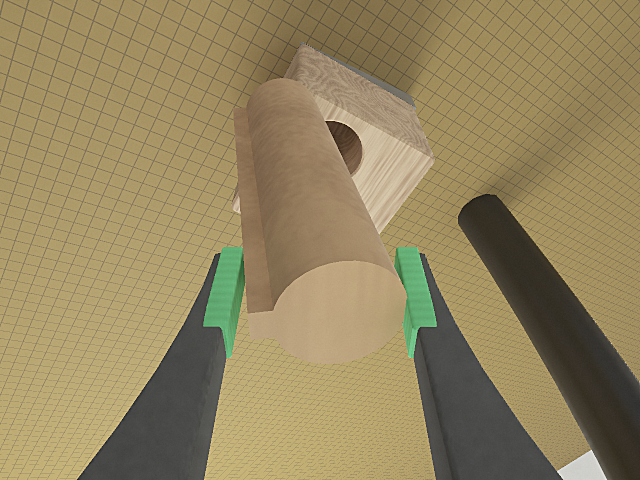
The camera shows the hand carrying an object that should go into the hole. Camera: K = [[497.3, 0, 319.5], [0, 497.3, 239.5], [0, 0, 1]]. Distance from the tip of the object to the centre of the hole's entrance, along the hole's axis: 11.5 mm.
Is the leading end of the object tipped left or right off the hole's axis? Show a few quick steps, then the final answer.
Leading end at (281, 114)
50 mm back along its center line: (295, 162)
If it were straight, that would be at (273, 164)
The difference has a component of 21.9 px right
At about 2.68 px/mm, that's 21.9 / 2.68 = 8.2 mm
Its tail end leans asin(8.2 / 50) = 9° that way, so its leading end points left
Answer: Left
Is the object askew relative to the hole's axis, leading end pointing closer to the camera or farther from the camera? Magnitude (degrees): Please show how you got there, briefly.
If it were straight, the object would be seen about 22° from end-on
It's seen about 21° from end-on
Its tail end leans 22 - 21 = 1° closer to the camera, so its leading end points farther from the camera
Answer: Farther, 1 degree
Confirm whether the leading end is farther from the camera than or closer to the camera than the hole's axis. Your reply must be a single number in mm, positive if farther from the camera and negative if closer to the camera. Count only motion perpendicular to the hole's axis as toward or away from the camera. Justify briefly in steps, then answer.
Leading end at (281, 114), hole at (329, 153)
Gap along the axis ≈ 11.5 mm
Pushed straight in, it lands at (283, 105)
Its miss has a component of 45.5 px closer to the camera
Scale that way ≈ 1.93 px/mm
Offset = 45.5 / 1.93 = 23.6 mm
Answer: -23.6
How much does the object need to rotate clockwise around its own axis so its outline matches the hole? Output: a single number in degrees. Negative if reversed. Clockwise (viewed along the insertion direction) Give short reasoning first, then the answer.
Across its leading end, its midline runs from (239, 117) to (323, 111)
Matched to the hole, that would run from (243, 96) to (318, 131)
So it's rolled about 29° counterclockwise
Answer: 29
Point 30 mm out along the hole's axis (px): (330, 182)
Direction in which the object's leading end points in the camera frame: [-0.17, -0.56, 0.81]
